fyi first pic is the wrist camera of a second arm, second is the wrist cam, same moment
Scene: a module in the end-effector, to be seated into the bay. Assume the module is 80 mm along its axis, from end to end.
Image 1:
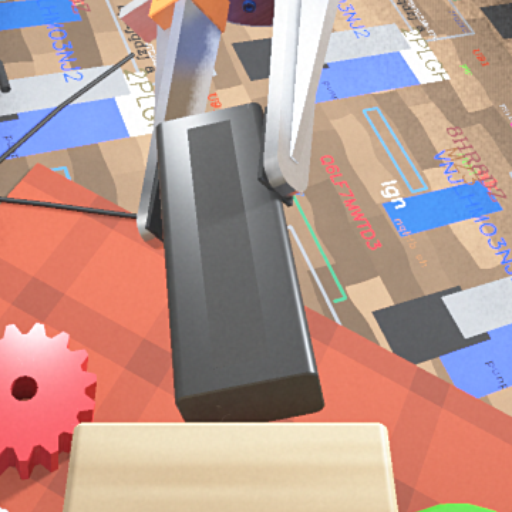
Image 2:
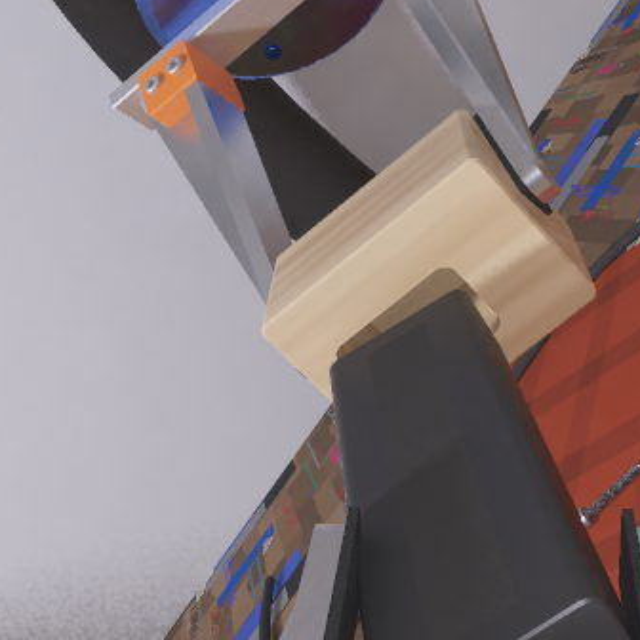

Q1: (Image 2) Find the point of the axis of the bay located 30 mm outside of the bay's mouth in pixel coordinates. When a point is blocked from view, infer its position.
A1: (424, 430)
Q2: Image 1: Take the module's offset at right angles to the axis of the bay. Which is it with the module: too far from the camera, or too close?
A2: Too close to the camera, 2 mm.
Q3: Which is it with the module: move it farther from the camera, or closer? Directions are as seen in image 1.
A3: Move it farther from the camera, 2 mm.
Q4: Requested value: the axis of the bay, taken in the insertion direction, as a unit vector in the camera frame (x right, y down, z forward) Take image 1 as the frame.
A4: [0.00, 0.77, -0.63]
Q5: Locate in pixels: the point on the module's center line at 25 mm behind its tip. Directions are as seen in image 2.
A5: (439, 437)
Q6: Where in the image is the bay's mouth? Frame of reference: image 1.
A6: (258, 469)
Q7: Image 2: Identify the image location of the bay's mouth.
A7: (418, 339)
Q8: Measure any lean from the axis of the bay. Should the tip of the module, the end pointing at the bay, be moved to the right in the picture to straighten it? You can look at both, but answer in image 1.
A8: No
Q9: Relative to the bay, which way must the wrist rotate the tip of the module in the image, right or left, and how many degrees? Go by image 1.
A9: Left, 6 degrees
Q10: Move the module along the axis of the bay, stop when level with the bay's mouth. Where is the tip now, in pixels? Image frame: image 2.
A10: (414, 328)
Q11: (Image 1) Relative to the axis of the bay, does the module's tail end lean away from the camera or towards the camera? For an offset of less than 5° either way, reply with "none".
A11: none
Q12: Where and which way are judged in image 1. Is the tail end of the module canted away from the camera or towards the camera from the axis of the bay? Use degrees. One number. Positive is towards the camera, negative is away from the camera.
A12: -2
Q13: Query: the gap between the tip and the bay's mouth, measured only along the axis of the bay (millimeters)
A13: 12
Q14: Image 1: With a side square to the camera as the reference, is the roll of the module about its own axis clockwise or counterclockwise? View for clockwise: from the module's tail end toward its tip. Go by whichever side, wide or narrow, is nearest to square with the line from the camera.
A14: Clockwise
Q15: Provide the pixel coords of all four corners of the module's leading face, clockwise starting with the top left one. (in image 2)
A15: (323, 367), (461, 283), (506, 356), (372, 437)
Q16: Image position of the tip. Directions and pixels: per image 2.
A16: (416, 361)
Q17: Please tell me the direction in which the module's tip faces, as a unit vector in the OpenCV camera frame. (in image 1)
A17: [0.11, 0.74, -0.66]
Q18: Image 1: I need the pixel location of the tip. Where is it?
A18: (252, 406)
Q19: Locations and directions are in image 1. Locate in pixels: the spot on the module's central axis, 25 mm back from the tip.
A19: (237, 303)
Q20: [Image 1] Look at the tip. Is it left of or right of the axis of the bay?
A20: Left
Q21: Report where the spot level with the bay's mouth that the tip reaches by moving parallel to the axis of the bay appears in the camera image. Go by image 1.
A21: (253, 465)
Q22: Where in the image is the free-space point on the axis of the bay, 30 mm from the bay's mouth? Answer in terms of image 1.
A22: (255, 334)
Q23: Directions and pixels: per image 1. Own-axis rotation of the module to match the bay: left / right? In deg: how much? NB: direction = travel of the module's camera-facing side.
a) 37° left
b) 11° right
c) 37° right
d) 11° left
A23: b
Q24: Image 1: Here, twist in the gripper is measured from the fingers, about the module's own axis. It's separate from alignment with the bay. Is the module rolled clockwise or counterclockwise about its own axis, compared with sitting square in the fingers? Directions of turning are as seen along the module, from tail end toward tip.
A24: Counterclockwise
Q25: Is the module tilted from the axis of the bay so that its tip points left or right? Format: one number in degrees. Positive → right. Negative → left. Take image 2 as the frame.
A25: -6
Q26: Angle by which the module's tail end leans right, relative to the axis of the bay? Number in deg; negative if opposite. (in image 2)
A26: 6
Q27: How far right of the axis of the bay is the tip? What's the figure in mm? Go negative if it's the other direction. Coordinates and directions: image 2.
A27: -1
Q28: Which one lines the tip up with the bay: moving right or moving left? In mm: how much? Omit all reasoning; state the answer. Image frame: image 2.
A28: 1 mm right
